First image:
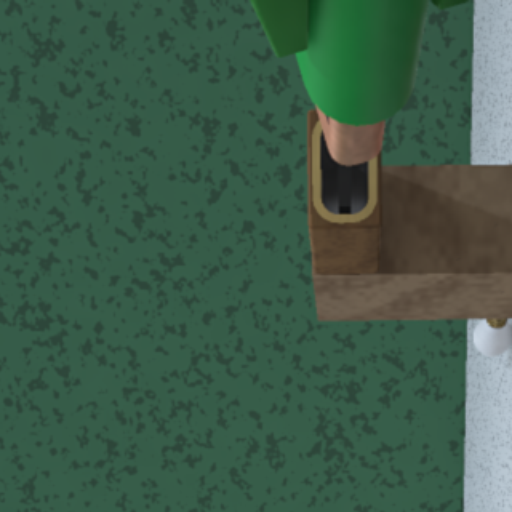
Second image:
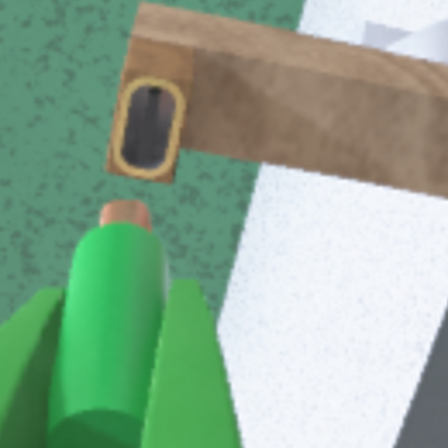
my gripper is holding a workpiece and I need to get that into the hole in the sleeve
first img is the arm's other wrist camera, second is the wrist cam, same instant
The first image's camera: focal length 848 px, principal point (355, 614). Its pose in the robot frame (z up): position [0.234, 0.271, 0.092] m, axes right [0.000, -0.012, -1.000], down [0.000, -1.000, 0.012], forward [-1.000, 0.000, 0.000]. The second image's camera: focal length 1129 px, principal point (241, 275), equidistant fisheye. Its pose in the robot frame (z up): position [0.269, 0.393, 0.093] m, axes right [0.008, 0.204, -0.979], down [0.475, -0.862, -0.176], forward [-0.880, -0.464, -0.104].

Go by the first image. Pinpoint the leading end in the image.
(345, 109)
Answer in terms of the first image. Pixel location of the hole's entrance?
(344, 167)
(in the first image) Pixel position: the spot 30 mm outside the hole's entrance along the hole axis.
(340, 15)
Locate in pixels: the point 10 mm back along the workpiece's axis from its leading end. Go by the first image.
(347, 49)
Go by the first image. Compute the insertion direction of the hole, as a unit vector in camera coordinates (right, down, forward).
[0.00, 0.00, 1.00]
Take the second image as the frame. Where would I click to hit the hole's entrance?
(148, 128)
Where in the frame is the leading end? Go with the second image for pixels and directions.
(129, 243)
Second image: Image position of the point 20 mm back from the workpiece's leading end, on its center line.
(121, 324)
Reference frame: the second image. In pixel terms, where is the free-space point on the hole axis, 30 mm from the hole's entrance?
(131, 216)
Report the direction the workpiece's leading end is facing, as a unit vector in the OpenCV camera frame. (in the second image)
[-0.04, -0.48, 0.88]
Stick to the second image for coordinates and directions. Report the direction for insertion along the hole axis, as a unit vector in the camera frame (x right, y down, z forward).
[-0.01, -0.47, 0.88]
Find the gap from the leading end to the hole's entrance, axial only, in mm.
24.3
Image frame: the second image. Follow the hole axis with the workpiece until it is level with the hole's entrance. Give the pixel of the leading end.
(142, 168)
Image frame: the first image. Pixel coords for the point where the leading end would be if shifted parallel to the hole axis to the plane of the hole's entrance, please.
(347, 213)
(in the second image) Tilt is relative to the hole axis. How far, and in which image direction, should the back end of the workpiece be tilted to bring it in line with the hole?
2.1° to the left
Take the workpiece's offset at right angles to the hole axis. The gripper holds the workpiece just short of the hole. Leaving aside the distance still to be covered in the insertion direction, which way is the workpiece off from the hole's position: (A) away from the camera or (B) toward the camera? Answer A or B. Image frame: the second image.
A
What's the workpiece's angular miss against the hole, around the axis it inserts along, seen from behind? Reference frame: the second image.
15.9 degrees counterclockwise
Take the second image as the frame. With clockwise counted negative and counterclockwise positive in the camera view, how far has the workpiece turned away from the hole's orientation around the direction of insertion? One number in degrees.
+15.9°
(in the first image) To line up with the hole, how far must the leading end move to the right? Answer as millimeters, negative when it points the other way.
-0.2
